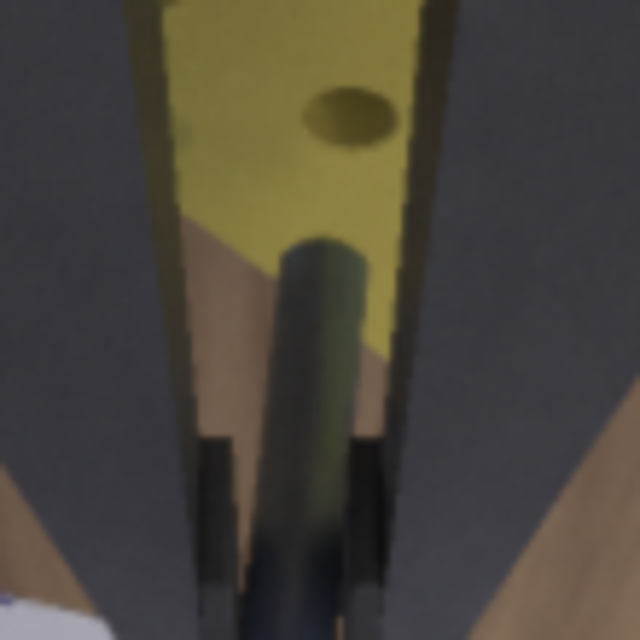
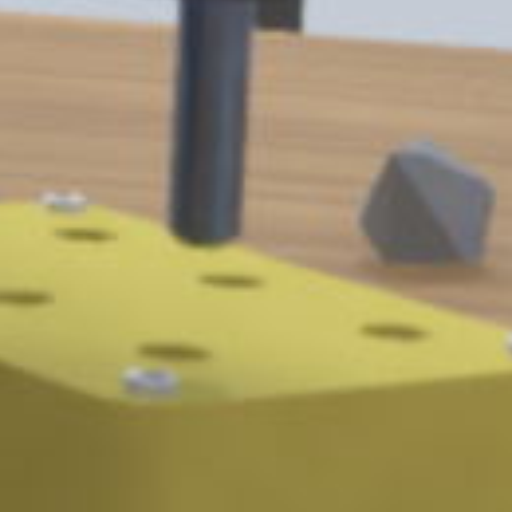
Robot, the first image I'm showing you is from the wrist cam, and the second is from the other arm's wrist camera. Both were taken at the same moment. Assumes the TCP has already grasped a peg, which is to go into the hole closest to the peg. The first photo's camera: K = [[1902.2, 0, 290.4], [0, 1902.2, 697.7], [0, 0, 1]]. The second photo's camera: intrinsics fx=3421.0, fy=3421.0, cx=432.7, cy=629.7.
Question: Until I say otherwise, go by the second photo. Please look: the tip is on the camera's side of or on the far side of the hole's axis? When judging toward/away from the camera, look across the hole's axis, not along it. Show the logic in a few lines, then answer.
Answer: The second photo: tip at [203, 243], hole at [174, 351]
The first photo: tip at [325, 254], hole at [349, 121]
Let g be the gap along the axis, d the offset away from the second photo's camera, and s the offset to the right in the second photo
s ≈ 2.1 mm
In the second photo it looks 10.0 mm out along the axis: 0.98 g + 0.21 d = 10.0
In the first photo it looks -1.4 mm across the axis (right is positive): 1.0 d + 0.03 s = -1.4
Solving: g = 10.5 mm, d = -1.5 mm
=> Camera's side

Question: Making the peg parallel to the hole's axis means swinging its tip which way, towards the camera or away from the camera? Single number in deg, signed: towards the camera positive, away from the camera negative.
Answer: 3

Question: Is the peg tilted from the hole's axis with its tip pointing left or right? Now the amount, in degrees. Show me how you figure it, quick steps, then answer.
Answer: Tip at [203, 243]
10 mm back along its center line: [209, 134]
If it were straight, that would be at [209, 133]
The difference has a component of 0.5 px left
At about 11.11 px/mm, that's 0.5 / 11.11 = 0.0 mm
Its tail end leans asin(0.0 / 10) = 0° that way
=> 0°
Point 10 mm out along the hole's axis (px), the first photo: [345, 232]
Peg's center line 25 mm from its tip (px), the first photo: [295, 555]
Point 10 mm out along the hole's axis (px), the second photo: [180, 244]
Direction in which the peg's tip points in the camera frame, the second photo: [-0.07, 0.94, 0.33]
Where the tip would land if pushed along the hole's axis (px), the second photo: [196, 356]
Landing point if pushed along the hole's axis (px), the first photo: [330, 138]

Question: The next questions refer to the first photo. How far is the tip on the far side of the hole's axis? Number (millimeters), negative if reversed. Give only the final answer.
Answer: 2.2
